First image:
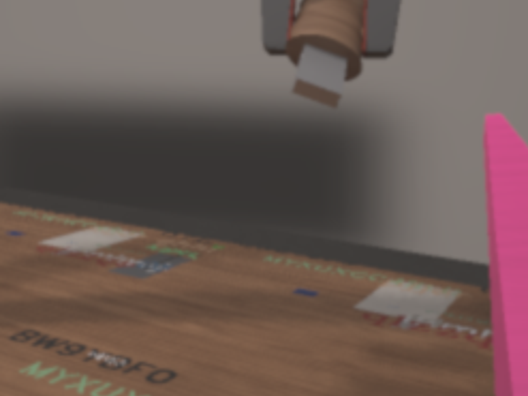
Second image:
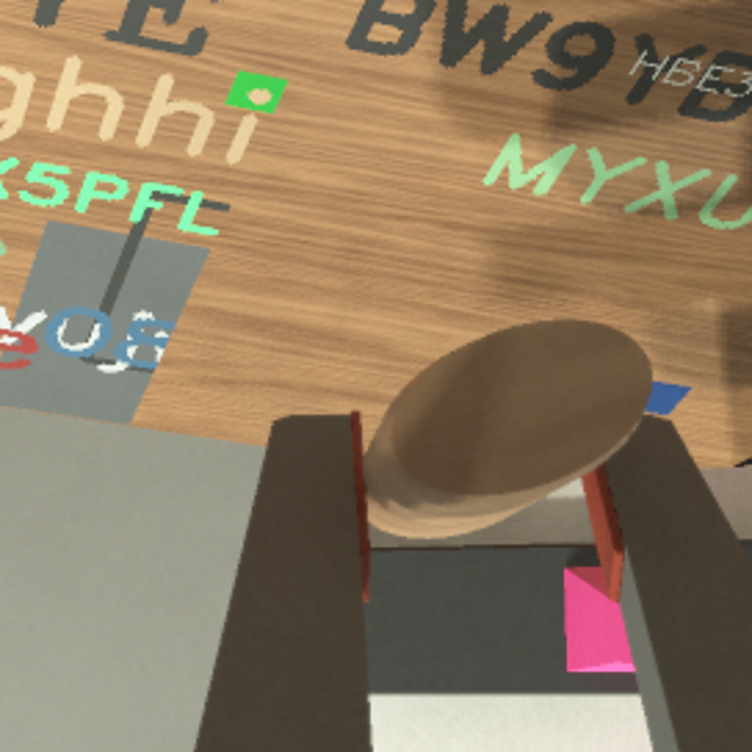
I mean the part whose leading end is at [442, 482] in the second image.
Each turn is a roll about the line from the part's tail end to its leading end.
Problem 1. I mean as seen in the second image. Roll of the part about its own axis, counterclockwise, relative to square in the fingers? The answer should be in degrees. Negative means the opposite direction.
+20
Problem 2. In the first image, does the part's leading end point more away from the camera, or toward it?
toward
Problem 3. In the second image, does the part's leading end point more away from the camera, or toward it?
away
